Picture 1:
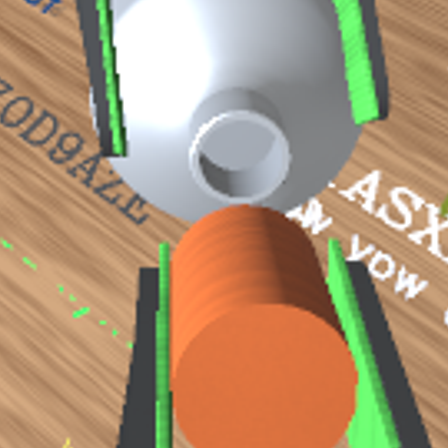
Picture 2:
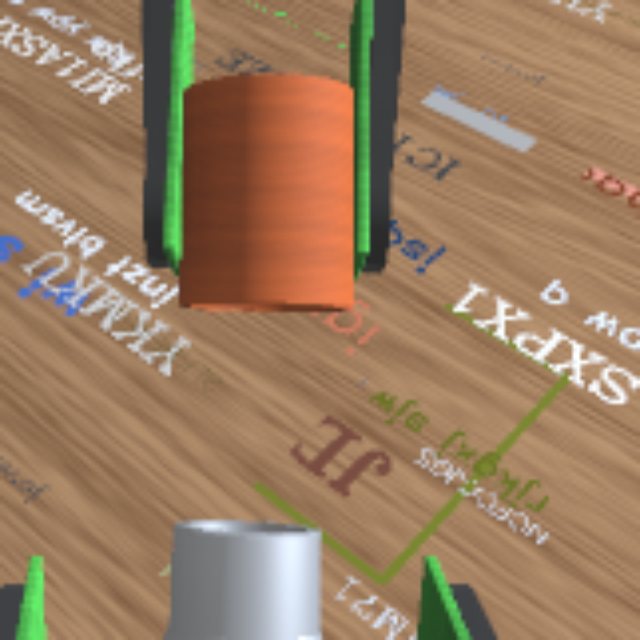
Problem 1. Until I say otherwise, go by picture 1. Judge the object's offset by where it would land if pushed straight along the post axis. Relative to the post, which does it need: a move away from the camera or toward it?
toward
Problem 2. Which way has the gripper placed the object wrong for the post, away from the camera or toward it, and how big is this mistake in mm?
Away from the camera, 5.2 mm.
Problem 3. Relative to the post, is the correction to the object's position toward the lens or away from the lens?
Toward the lens
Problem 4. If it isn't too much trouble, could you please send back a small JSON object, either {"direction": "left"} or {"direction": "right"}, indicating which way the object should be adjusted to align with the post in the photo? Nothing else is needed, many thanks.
{"direction": "right"}
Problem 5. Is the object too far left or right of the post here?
left
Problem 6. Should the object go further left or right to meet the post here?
right
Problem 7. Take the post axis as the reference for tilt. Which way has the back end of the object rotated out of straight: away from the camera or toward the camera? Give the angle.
Toward the camera, 4°
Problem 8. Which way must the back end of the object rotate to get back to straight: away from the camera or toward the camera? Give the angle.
Away from the camera, 4°
